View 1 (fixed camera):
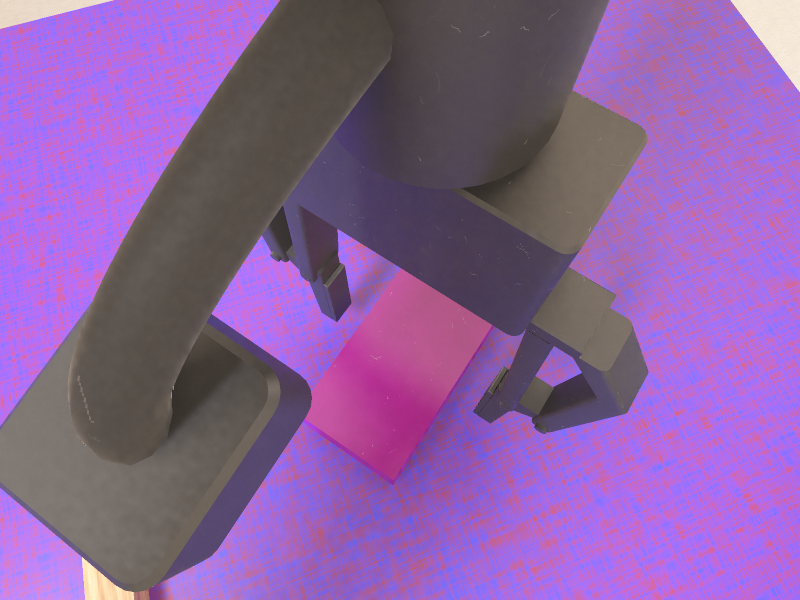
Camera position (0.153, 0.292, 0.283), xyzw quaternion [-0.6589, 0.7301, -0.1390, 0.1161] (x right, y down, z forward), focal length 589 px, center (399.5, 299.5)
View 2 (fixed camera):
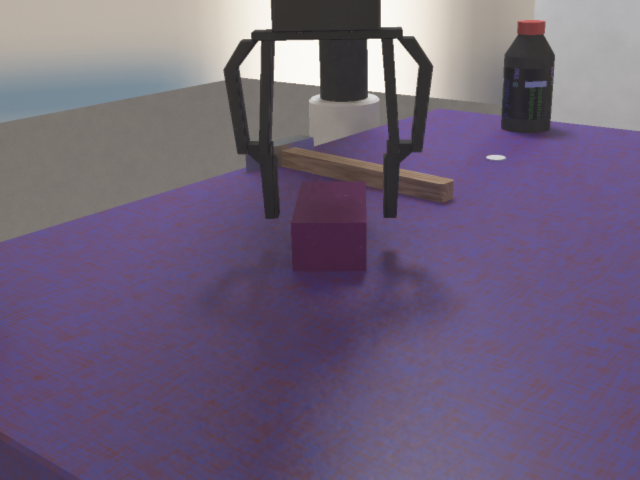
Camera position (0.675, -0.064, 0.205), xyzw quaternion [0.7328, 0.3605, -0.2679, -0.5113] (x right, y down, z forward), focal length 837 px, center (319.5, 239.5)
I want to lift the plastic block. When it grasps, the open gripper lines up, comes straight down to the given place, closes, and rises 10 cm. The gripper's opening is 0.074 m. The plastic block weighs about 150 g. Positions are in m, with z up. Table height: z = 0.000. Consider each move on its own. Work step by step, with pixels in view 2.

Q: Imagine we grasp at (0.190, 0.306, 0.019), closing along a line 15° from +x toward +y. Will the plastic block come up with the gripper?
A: Open fingertips: (298, 194) and (375, 210)
Their height above the table: 0.019 m
Way in: clear.
The fingers overlap it by 0.015 m from their tips.
They meet a corner or a slope.
That's too steep for friction to hold.
Answer: No

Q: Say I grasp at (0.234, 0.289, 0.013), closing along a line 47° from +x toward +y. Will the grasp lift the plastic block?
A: Open fingertips: (301, 227) and (405, 228)
Their height above the table: 0.013 m
Way in: a finger hits the plastic block at (299, 203).
Answer: No
